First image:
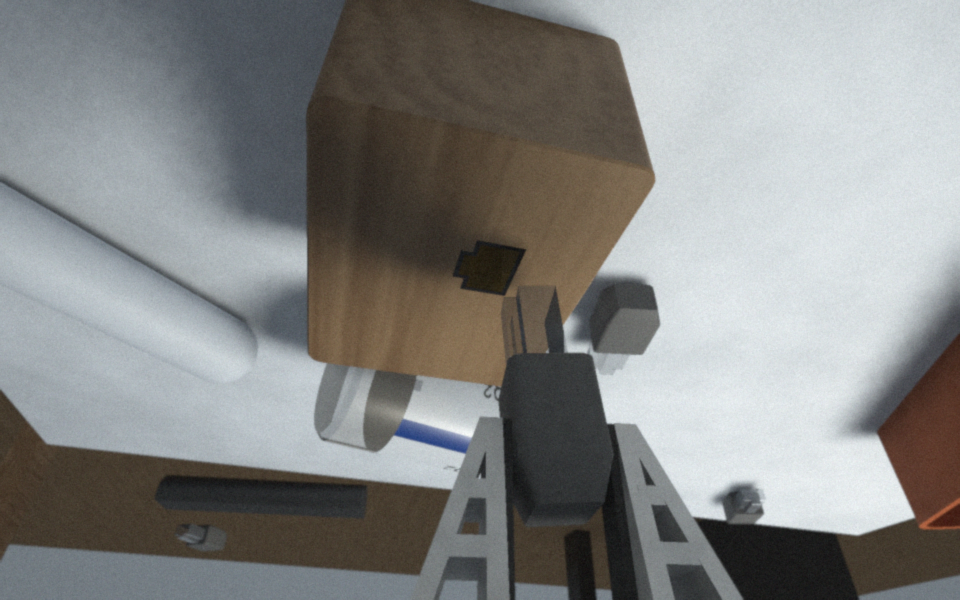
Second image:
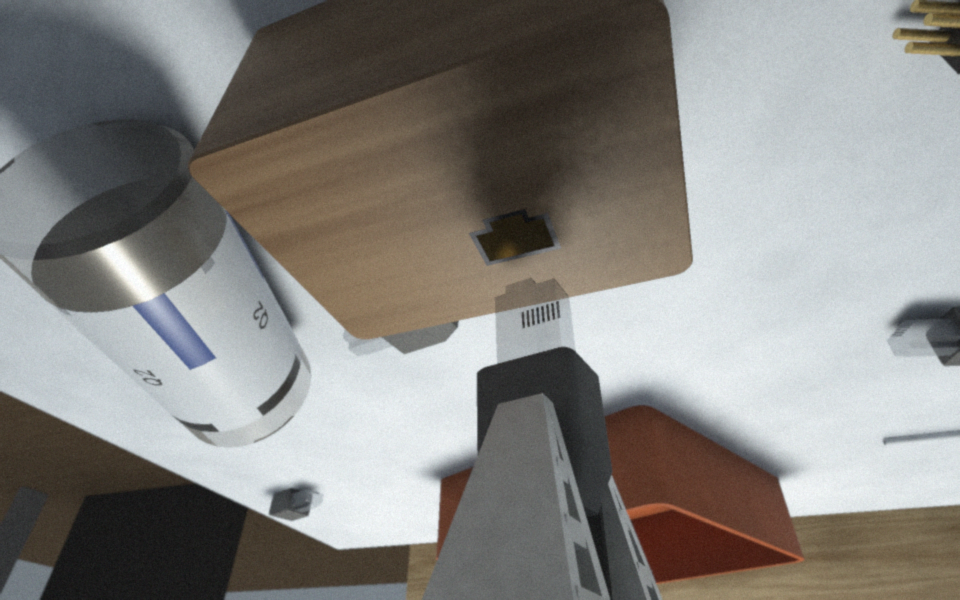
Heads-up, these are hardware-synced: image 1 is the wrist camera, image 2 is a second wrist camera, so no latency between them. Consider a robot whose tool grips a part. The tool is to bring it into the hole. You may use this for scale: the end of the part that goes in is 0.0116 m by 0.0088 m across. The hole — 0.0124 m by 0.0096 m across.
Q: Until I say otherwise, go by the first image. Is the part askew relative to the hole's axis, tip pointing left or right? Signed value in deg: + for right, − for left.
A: -4

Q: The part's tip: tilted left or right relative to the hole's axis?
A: left

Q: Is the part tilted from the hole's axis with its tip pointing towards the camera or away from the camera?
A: towards

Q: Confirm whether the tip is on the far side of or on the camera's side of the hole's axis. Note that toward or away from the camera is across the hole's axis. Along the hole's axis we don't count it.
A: far side

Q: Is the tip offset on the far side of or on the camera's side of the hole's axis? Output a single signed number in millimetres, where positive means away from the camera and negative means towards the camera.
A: 1.8

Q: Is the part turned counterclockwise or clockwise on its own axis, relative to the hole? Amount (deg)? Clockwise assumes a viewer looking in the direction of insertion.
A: counterclockwise, 9°

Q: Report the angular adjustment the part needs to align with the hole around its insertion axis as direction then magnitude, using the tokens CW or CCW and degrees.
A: CW 9

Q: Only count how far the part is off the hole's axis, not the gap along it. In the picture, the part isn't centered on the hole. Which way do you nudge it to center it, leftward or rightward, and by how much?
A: Leftward, 7.2 mm

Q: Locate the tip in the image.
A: (531, 304)

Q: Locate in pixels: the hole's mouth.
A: (491, 269)

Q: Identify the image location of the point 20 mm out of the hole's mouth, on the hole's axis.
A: (491, 360)

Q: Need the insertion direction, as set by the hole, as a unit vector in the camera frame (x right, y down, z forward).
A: [0.01, -0.79, 0.61]

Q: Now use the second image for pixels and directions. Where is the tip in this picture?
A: (531, 295)

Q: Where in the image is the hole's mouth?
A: (515, 240)

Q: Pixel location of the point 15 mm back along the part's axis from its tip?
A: (537, 372)

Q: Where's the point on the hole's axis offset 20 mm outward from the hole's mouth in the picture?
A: (519, 334)

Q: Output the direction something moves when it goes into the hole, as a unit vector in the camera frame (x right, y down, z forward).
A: [0.01, -0.80, 0.61]

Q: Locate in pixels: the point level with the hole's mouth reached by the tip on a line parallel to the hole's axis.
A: (530, 266)

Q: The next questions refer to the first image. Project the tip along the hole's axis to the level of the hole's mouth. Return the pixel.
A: (530, 274)

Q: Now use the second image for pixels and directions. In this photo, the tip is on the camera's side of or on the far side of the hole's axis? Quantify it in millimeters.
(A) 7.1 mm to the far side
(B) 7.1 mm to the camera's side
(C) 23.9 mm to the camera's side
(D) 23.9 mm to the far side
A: A

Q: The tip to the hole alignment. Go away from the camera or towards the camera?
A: towards
